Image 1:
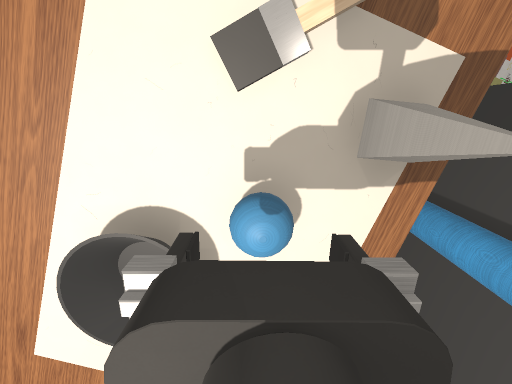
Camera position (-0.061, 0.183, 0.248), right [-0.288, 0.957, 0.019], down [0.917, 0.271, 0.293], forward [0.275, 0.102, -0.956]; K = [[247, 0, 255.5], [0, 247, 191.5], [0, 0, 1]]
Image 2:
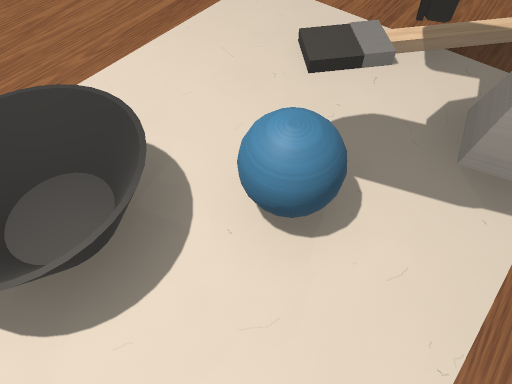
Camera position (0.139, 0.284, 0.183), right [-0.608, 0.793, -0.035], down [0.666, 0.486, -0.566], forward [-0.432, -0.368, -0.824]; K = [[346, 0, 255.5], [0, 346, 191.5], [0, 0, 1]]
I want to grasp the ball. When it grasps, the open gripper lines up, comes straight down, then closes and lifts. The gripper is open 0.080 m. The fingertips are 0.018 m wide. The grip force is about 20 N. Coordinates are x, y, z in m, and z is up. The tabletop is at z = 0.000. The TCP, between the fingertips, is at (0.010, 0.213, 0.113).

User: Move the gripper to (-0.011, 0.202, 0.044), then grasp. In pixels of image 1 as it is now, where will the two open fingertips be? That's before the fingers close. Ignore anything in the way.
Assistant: (208, 180) and (303, 182)

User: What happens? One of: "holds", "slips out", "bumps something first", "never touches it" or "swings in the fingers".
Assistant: never touches it
